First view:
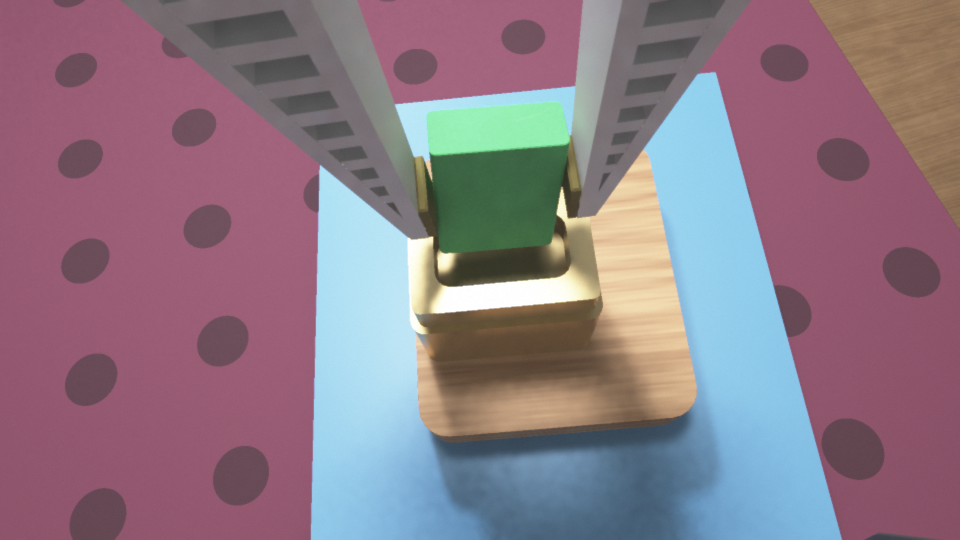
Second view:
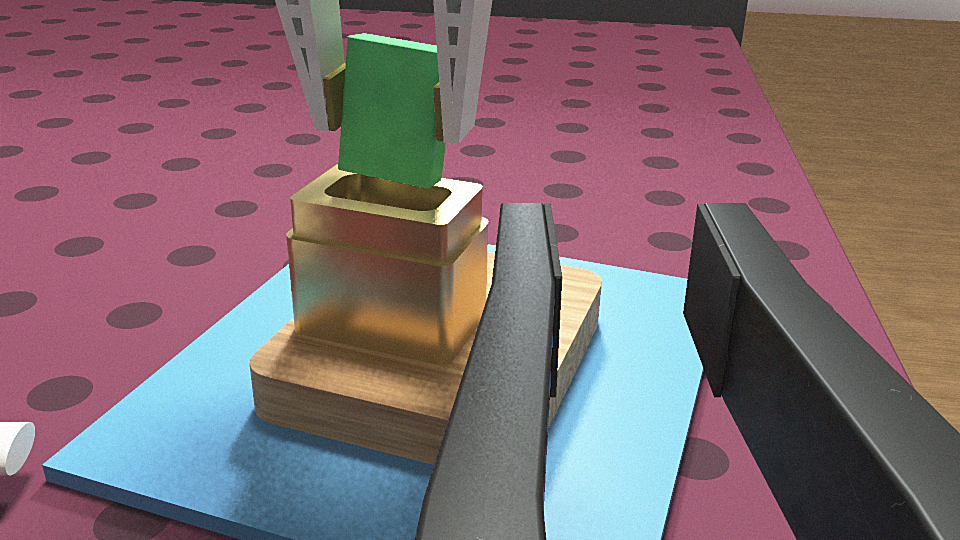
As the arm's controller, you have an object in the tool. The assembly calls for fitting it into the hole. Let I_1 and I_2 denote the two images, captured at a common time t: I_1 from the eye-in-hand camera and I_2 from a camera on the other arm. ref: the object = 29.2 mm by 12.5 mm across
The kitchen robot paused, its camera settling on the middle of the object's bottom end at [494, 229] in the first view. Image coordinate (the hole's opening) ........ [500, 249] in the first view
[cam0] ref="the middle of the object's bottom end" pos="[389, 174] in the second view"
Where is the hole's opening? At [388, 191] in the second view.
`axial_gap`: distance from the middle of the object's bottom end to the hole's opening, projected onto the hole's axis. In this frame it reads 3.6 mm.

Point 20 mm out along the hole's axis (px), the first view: [498, 215]
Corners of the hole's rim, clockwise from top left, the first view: [431, 223], [563, 210], [573, 276], [435, 289]
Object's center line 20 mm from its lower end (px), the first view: [495, 182]
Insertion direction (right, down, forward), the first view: [0.06, 0.37, 0.93]
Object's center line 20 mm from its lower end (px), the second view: [396, 108]
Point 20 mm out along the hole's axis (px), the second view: [386, 126]
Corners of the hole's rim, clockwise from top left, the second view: [318, 194], [348, 172], [456, 189], [432, 213]
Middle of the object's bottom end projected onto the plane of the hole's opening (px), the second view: [390, 186]
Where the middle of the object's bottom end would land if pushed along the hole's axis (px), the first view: [494, 235]

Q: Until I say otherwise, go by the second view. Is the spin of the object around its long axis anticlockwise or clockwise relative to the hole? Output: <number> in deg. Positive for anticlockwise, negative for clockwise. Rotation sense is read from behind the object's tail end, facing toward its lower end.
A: 2

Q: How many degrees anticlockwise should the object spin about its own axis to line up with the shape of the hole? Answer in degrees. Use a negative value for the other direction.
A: -2

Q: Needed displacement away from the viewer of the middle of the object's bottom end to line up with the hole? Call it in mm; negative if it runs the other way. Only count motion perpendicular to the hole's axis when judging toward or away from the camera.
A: -4.3

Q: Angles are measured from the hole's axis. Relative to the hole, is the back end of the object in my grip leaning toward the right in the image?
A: Yes

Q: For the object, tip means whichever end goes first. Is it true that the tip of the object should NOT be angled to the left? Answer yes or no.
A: yes

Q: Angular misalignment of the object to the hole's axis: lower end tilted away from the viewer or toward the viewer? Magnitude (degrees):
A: 6° toward

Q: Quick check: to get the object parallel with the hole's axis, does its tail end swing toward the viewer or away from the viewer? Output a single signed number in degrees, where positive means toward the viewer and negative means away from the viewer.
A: 6

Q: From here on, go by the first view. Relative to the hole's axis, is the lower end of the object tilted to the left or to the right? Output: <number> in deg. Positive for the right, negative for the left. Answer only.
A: -4

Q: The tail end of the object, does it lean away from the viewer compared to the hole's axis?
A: Yes

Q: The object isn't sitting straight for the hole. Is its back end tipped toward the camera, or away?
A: Away
